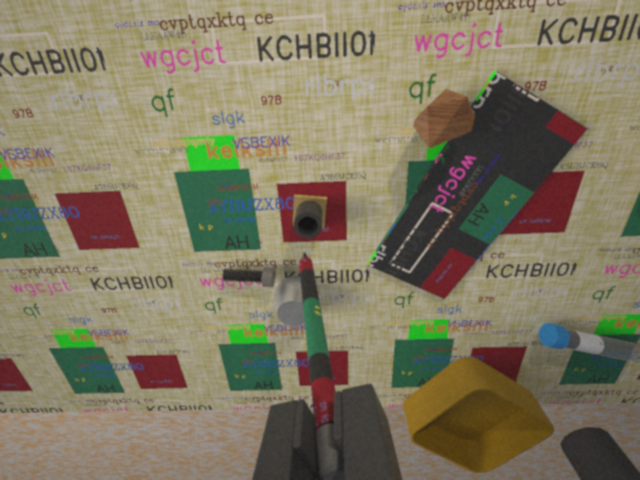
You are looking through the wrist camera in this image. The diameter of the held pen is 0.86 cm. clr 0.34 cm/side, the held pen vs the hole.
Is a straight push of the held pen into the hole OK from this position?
No. Swing the held pen's tail end 7 deg left and 4 deg away from the camera, pivoting on its leading end. Then guide it straight in.

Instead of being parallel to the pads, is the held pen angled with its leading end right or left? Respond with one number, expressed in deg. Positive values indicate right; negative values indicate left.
-9

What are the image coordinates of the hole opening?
(307, 225)

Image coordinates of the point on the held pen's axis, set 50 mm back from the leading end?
(310, 295)

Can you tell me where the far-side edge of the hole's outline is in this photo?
(306, 234)

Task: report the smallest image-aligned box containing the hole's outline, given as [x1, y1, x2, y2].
[297, 216, 317, 234]

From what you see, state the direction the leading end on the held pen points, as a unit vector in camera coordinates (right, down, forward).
[-0.10, -0.41, 0.91]

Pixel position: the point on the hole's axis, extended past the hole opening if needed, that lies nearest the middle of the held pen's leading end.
(305, 251)

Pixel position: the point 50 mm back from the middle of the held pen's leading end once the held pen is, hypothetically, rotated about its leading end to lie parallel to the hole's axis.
(298, 299)

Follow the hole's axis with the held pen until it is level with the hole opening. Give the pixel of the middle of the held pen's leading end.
(307, 226)
